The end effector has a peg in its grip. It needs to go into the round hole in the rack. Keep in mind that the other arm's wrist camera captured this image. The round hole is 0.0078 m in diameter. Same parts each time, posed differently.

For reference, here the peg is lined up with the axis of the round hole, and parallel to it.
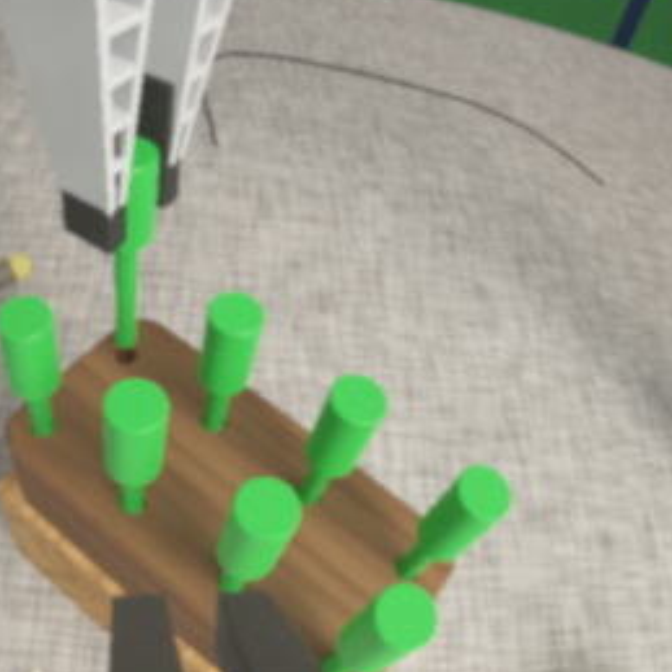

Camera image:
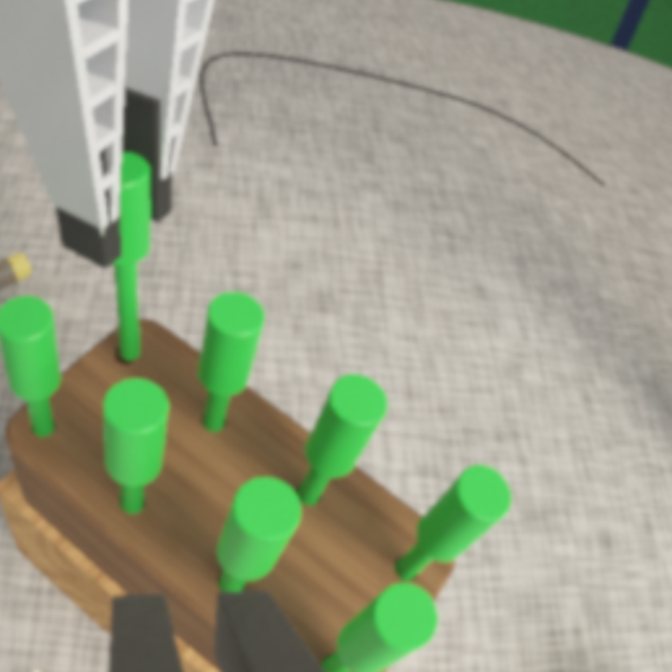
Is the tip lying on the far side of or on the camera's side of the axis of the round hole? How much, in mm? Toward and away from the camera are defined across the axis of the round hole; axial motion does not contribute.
camera's side, 0.9 mm

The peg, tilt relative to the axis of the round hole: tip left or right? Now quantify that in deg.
right, 3°

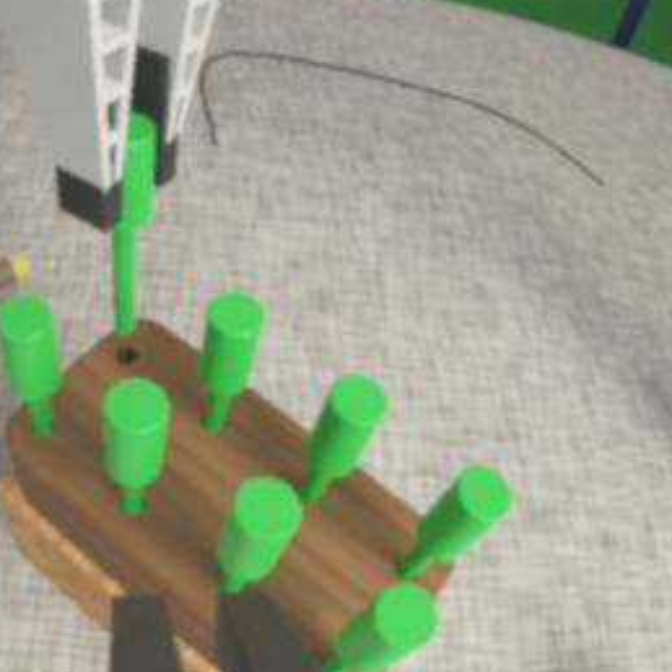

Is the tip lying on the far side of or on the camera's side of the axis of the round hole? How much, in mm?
far side, 0.3 mm

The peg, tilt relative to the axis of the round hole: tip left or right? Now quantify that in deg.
right, 1°

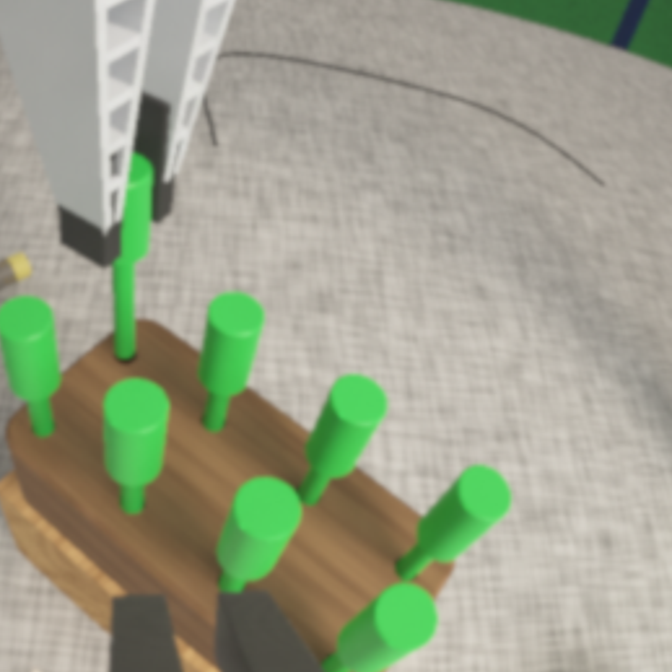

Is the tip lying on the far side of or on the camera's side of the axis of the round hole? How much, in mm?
camera's side, 0.4 mm

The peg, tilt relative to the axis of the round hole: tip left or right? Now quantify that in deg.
right, 1°

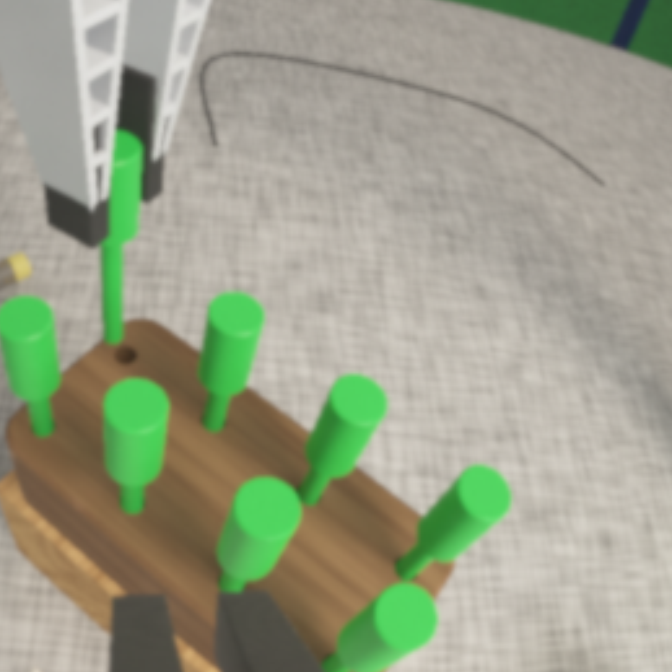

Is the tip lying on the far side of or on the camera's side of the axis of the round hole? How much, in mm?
far side, 0.4 mm

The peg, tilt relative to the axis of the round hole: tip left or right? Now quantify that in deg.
0°

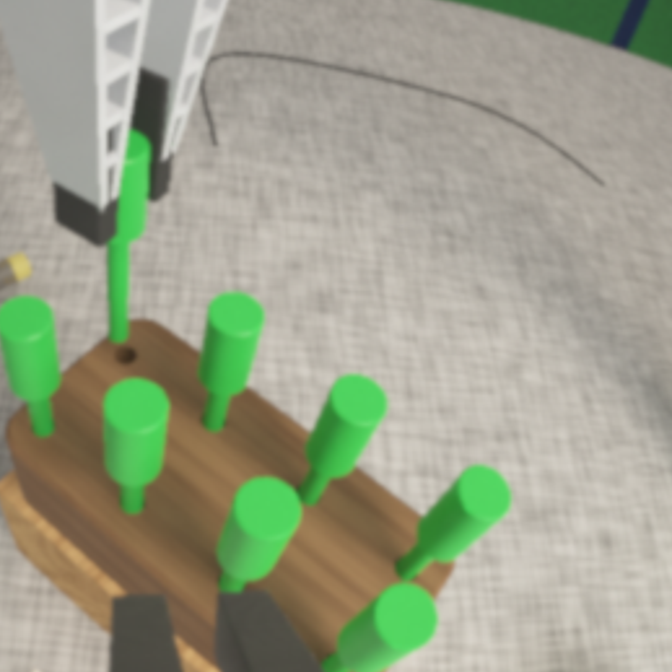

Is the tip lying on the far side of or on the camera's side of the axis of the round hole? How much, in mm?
far side, 0.9 mm

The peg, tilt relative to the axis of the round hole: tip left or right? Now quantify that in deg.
0°

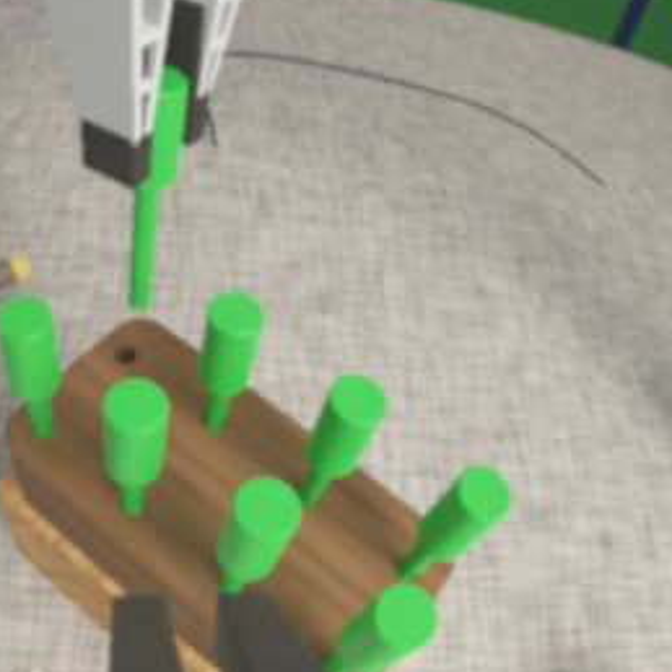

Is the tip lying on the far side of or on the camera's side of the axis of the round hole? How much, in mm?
camera's side, 0.6 mm

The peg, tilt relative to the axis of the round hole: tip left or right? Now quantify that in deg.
left, 1°

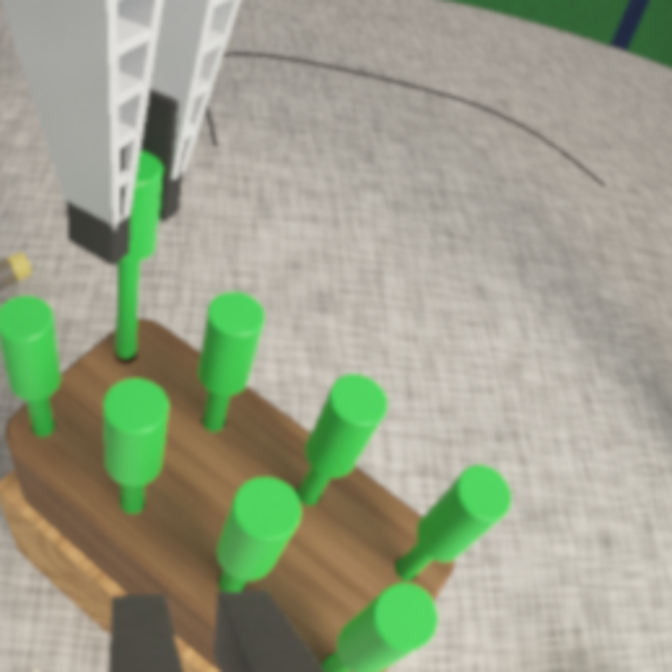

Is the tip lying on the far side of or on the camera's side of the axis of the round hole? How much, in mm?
far side, 0.2 mm

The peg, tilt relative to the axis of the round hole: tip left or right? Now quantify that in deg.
left, 1°
